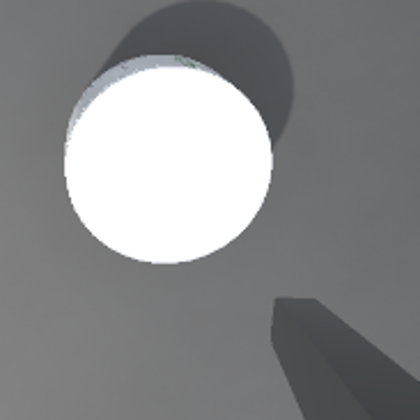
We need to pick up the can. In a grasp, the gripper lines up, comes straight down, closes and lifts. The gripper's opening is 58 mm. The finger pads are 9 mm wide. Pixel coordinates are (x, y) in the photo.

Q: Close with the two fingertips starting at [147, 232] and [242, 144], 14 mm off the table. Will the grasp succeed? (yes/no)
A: no
